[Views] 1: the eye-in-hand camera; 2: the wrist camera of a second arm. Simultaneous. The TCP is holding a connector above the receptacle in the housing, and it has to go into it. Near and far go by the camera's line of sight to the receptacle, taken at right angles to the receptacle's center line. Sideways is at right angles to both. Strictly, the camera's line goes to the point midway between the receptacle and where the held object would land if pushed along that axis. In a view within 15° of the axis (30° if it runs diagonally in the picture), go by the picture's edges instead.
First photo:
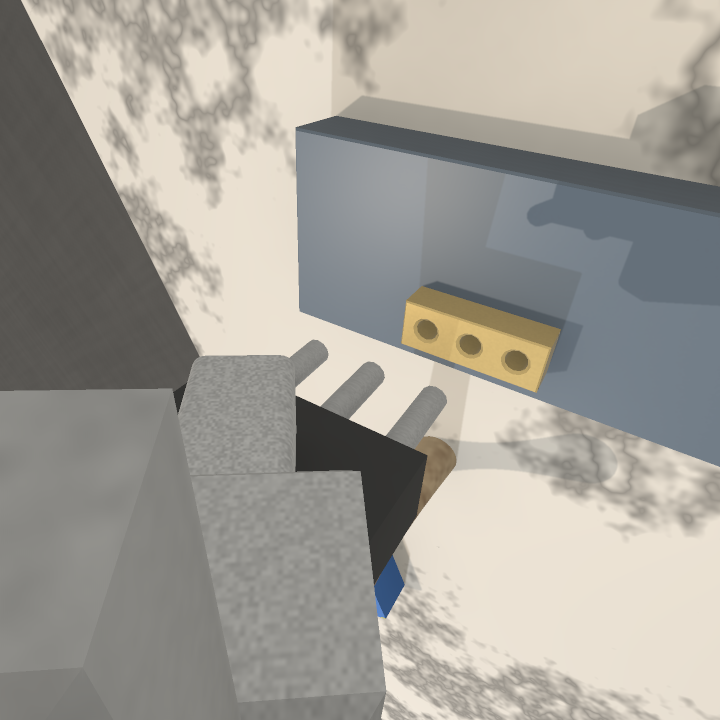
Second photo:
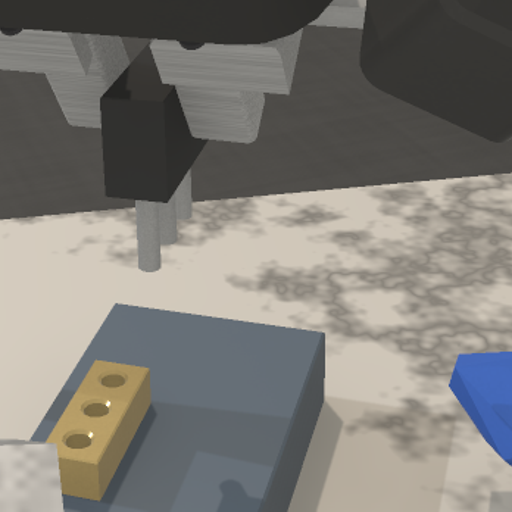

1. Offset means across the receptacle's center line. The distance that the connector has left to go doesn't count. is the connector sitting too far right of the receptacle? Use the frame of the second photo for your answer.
yes
